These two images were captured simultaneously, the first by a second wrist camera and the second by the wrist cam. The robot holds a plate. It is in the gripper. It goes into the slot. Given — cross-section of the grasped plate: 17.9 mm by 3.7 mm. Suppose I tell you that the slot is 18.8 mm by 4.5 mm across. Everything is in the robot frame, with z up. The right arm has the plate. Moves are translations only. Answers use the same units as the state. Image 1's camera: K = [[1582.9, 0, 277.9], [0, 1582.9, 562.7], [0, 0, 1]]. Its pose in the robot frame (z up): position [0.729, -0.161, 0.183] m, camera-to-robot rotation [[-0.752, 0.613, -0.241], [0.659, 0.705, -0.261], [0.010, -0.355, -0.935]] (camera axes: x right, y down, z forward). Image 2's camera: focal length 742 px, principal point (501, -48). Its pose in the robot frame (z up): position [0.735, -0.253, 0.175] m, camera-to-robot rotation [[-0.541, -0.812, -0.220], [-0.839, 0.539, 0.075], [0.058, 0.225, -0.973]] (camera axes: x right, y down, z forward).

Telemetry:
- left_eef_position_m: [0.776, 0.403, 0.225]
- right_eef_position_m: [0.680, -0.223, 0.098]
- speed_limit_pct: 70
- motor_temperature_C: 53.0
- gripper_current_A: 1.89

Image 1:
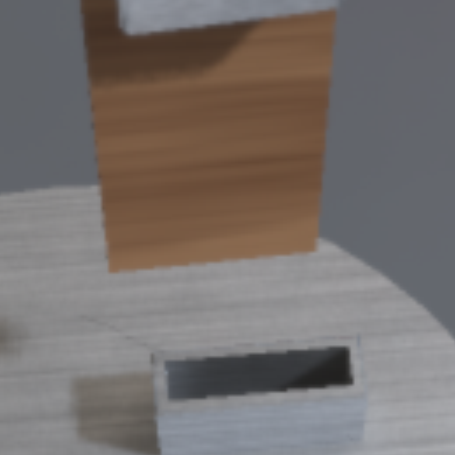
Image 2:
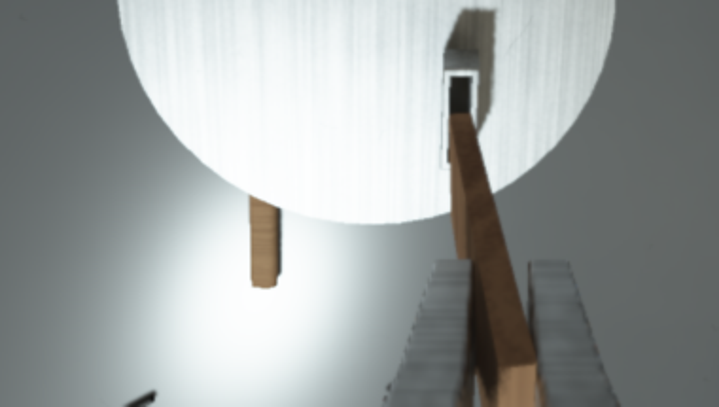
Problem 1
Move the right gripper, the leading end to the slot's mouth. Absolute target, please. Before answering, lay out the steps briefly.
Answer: Now at [0.680, -0.223, 0.098]
Move by [-0.003, 0.002, -0.024]
x: 0.680 - 0.003 = 0.677
y: -0.223 + 0.002 = -0.221
z: 0.098 - 0.024 = 0.074
So: [0.677, -0.221, 0.074]
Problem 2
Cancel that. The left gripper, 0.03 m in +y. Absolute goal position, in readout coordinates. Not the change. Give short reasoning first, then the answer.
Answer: Now at [0.776, 0.403, 0.225]
Move by [0.000, 0.030, 0.000]
x: 0.776 + 0.000 = 0.776
y: 0.403 + 0.030 = 0.433
z: 0.225 + 0.000 = 0.225
So: [0.776, 0.433, 0.225]
